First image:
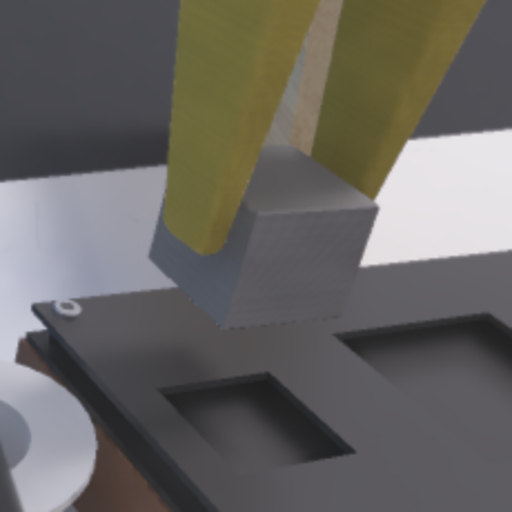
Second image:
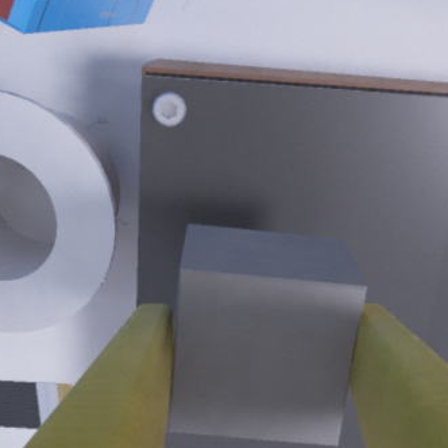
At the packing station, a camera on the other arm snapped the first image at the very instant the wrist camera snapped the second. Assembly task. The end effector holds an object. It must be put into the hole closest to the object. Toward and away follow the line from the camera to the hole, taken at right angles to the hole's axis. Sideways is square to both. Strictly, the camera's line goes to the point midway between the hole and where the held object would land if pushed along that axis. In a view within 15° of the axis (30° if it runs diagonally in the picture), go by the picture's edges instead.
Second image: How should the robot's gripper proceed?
Shift the object 2.2 mm to the left and 13.7 mm away from the viewer. Then guide it straight in.
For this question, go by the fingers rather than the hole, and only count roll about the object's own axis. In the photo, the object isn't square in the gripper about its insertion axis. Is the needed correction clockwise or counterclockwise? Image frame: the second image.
Counterclockwise
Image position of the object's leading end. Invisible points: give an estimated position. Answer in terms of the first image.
(242, 288)
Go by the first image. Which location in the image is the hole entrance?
(254, 420)
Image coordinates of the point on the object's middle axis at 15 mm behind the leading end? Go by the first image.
(262, 220)
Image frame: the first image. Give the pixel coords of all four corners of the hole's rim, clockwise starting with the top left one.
(155, 388), (268, 371), (358, 452), (238, 475)
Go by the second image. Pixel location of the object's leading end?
(257, 303)
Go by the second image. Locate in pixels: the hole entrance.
(247, 325)
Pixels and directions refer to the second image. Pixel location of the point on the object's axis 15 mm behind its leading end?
(260, 337)
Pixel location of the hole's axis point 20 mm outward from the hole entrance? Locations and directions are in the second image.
(249, 367)
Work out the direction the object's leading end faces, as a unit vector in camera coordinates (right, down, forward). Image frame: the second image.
[0.00, -0.39, 0.92]
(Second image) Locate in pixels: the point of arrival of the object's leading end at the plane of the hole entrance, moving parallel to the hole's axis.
(253, 264)
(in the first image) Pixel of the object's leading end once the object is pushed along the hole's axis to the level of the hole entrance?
(214, 380)
